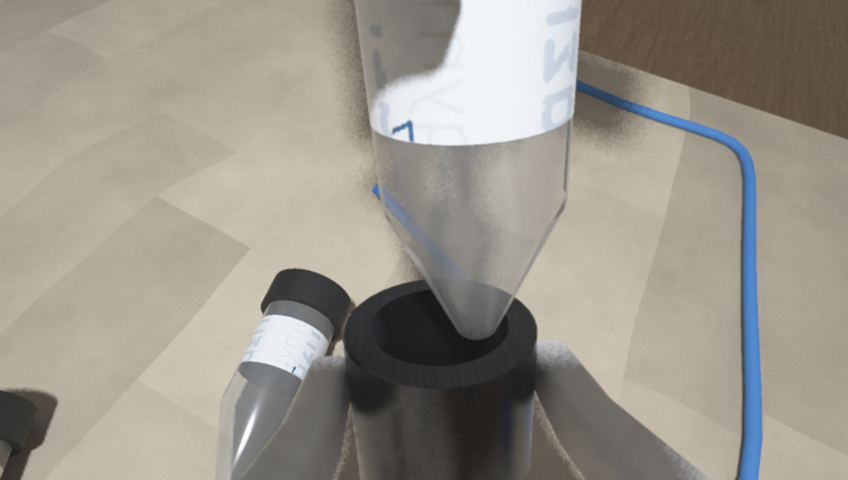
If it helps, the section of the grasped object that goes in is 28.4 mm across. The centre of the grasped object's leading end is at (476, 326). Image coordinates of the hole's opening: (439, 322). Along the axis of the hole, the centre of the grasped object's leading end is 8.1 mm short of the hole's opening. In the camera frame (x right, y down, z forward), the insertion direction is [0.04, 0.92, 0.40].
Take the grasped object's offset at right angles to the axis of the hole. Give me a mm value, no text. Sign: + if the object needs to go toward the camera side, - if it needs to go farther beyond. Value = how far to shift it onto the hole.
-14

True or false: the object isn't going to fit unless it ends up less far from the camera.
False

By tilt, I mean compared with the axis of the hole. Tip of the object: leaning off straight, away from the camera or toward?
Away

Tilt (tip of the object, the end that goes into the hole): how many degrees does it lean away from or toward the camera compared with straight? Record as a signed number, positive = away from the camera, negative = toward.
5.7°

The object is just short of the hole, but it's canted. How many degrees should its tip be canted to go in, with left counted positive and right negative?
+1.6°

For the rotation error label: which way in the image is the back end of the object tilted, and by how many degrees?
Left, 1.6°

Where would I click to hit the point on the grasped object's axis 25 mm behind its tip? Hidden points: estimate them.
(472, 199)

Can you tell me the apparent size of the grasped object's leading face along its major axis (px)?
40 px

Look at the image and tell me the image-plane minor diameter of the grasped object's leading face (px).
25 px

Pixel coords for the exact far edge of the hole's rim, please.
(440, 289)

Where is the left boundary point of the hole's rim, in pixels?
(370, 323)

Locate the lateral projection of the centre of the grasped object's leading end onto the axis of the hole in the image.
(437, 289)

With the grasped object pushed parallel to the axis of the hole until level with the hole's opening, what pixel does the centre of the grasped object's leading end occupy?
(476, 363)
